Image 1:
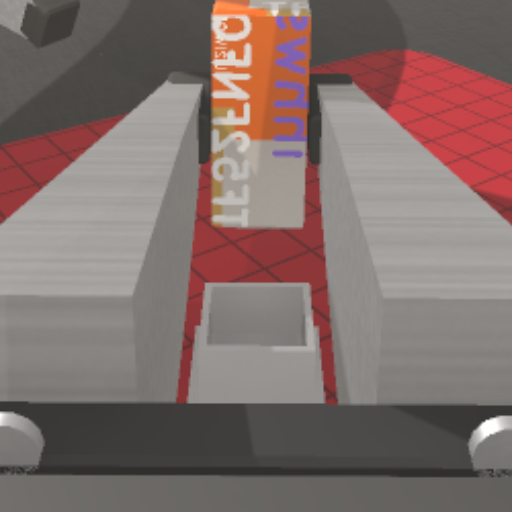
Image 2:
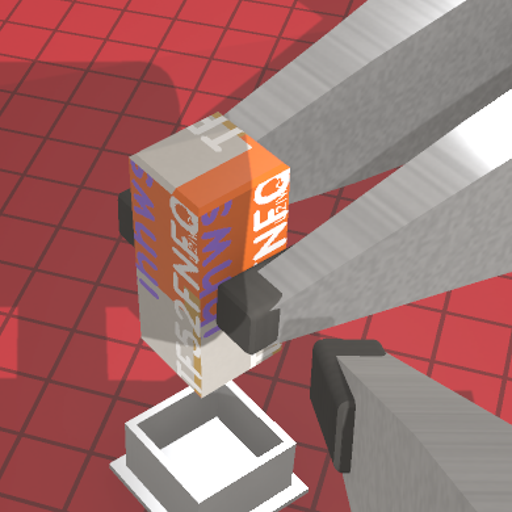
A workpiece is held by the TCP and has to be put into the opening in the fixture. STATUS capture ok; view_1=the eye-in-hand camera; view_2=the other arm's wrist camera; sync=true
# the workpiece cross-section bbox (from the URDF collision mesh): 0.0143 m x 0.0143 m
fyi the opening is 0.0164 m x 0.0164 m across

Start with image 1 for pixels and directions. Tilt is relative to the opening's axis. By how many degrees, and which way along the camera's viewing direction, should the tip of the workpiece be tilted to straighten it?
2.0° away from the camera
